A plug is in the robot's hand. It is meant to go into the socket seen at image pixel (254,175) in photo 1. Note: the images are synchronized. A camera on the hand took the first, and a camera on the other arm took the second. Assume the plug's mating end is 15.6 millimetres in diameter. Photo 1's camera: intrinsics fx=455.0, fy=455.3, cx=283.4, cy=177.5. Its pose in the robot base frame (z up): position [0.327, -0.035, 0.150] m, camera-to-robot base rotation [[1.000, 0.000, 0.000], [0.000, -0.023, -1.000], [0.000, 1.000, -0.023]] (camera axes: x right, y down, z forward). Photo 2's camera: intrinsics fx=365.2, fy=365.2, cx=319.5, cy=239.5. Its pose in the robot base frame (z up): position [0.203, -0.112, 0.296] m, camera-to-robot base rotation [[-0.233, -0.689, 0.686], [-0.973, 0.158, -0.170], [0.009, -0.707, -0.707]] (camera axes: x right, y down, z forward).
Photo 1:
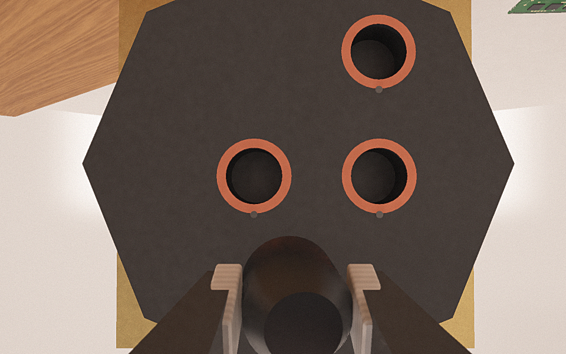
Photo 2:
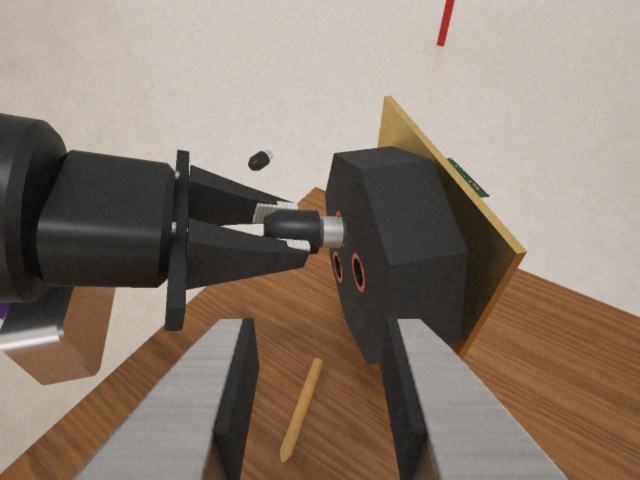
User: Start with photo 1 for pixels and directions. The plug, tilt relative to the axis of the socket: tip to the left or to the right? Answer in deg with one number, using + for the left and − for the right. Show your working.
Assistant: Tip at (282, 263)
30 mm back along its center line: (297, 309)
If it were straight, that would be at (282, 288)
The difference has a component of 14.6 px to the right
At about 5.07 px/mm, that's 14.6 / 5.07 = 2.9 mm
Its back end leans asin(2.9 / 30) = 6° that way, so its tip points to the left
Final answer: 6

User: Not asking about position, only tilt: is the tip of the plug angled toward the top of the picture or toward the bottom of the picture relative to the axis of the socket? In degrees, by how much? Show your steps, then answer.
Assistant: Tip at (282, 263)
30 mm back along its center line: (297, 309)
If it were straight, that would be at (282, 288)
The difference has a component of 21.0 px toward the bottom of the picture
At about 5.1 px/mm, that's 21.0 / 5.1 = 4.1 mm
Its back end leans asin(4.1 / 30) = 8° that way, so its tip points toward the top of the picture
Final answer: Up, 8 degrees

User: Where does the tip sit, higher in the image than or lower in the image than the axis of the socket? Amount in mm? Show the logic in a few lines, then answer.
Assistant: Tip at (282, 263), socket at (254, 175)
Gap along the axis ≈ 6.9 mm
Pushed straight in, it lands at (282, 259)
Its miss has a component of 83.7 px toward the bottom of the picture
Scale that way ≈ 3.6 px/mm
Offset = 83.7 / 3.6 = 23.2 mm
Final answer: Lower, 23.2 mm
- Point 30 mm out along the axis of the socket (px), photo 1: (244, 172)
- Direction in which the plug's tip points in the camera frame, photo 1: [-0.10, -0.11, 0.99]
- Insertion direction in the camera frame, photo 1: [0.00, 0.02, 1.00]
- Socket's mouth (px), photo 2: (358, 272)
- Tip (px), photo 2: (343, 232)
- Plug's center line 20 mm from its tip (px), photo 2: (304, 232)
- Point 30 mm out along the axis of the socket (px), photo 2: (302, 282)
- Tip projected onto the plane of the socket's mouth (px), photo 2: (357, 230)

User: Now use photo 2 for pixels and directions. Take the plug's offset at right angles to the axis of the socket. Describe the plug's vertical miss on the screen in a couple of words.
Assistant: Too far up

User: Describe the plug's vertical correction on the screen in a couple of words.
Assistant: Move it down
